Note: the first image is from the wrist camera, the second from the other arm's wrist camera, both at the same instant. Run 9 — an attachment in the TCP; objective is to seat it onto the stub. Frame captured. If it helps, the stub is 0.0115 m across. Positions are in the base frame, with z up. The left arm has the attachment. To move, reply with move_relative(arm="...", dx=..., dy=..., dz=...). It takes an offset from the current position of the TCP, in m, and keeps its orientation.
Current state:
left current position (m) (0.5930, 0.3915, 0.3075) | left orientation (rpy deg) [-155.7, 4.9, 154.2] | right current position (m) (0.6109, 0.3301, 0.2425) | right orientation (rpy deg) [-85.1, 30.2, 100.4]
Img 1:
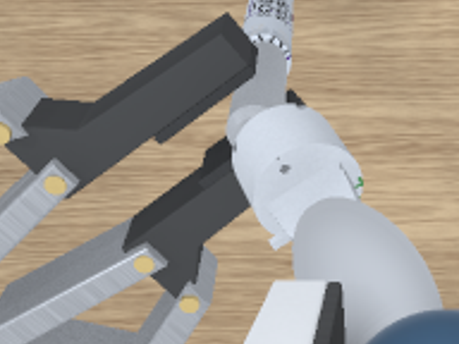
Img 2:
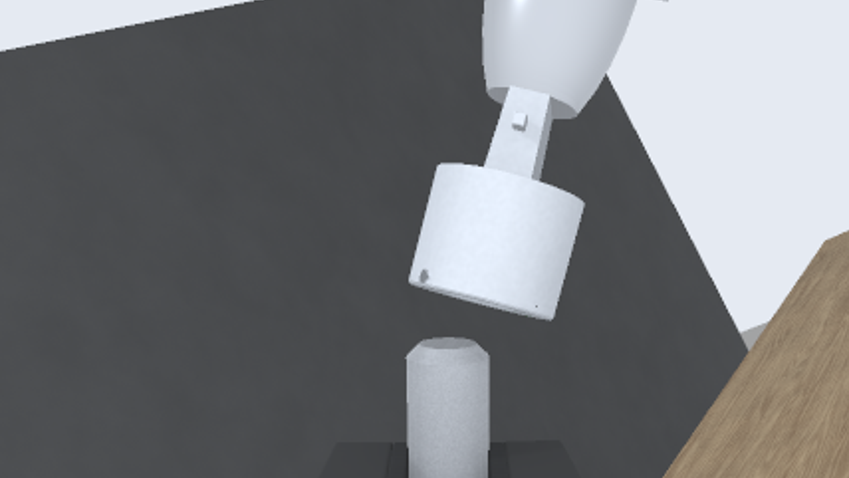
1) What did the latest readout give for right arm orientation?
[-85.1, 30.2, 100.4]
